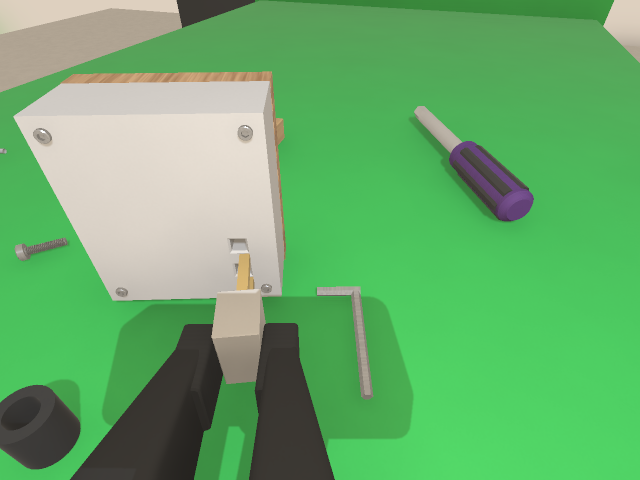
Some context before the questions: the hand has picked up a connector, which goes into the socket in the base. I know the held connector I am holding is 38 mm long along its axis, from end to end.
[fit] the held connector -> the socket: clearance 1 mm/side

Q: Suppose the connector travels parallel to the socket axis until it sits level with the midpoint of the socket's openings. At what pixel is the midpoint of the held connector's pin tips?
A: x=247, y=266

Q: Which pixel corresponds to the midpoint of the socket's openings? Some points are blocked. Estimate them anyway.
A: x=240, y=258

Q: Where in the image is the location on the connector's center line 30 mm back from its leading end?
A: x=243, y=337

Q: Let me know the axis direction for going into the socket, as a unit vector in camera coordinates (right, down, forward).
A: [-0.03, -0.65, 0.76]

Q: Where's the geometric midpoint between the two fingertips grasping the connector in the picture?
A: x=244, y=343

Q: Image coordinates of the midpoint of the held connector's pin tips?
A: x=247, y=269

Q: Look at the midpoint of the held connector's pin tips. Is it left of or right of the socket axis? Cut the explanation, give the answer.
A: Right

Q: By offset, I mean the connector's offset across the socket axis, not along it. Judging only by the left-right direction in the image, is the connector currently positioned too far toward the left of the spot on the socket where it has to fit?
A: No

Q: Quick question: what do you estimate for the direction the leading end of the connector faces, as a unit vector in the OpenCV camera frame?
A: [-0.10, -0.65, 0.75]

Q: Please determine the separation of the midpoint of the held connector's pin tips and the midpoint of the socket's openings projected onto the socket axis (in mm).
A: 1.3 mm

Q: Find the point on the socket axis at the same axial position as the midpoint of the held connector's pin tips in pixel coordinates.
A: x=240, y=260

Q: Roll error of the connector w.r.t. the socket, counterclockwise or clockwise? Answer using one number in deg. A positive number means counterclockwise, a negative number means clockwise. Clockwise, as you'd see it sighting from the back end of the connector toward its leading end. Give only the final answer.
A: 0

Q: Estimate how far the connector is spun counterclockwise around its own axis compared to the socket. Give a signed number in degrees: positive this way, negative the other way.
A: 0

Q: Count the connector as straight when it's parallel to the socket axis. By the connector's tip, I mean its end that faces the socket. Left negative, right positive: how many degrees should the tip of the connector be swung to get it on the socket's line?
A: 4°

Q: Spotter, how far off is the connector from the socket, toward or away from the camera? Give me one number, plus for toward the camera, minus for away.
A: -3.7 mm

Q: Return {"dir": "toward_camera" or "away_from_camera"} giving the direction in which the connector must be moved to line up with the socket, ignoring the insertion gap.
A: {"dir": "toward_camera"}

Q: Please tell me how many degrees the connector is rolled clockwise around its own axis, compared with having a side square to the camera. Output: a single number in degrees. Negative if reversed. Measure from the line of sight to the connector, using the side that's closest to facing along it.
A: -9
